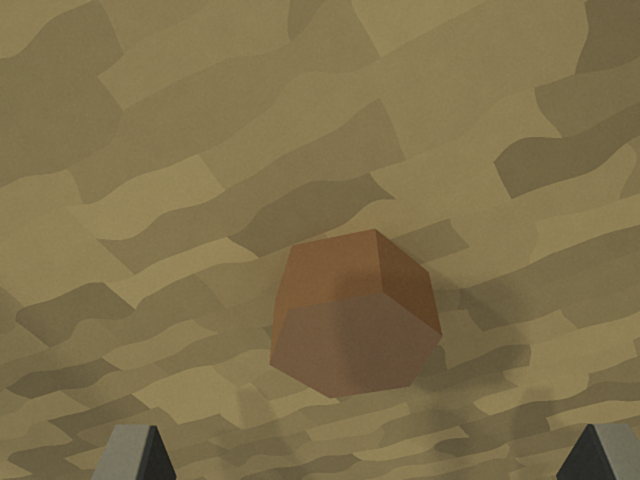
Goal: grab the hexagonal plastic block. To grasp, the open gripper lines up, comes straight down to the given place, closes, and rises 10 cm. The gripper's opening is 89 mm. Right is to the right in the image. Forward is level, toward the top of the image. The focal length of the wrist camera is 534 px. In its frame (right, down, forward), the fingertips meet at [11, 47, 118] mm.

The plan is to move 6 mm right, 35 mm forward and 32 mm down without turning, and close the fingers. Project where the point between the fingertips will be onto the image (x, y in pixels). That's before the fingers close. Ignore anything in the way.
[393, 237]

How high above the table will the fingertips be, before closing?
15 mm

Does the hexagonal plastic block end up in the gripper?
No.

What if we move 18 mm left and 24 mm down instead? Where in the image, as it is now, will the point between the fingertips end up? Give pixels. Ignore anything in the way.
[292, 361]
